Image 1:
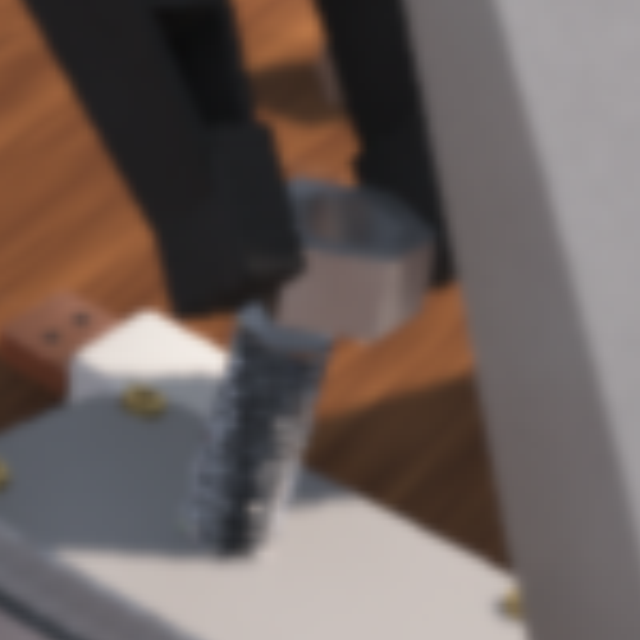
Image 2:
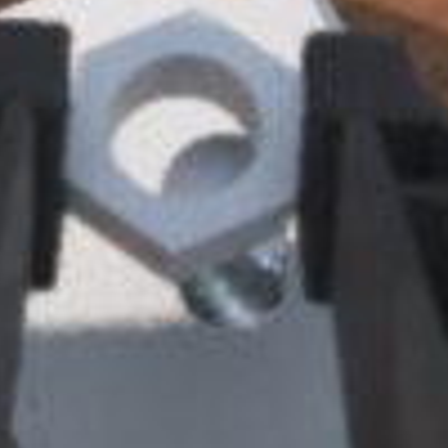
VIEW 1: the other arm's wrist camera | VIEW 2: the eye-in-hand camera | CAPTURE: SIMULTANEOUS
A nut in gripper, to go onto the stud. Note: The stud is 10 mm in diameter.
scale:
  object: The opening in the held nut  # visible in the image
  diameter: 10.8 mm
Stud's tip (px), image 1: (286, 326)
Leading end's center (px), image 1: (326, 297)
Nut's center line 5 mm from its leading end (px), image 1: (335, 251)
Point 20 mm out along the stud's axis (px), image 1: (339, 138)
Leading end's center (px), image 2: (181, 165)
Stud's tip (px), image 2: (224, 190)
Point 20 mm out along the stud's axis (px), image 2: (217, 91)
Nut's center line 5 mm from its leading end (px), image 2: (183, 142)
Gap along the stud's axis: 3.4 mm
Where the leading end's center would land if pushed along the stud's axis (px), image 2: (183, 180)
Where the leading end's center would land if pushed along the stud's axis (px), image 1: (317, 329)
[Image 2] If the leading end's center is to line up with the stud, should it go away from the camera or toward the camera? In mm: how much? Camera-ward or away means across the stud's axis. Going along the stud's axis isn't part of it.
1.1 mm toward
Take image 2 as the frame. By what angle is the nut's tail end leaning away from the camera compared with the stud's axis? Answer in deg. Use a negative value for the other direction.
-1
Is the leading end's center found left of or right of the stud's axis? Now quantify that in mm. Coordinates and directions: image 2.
3.0 mm left
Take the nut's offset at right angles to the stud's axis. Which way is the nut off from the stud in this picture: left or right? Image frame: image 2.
left
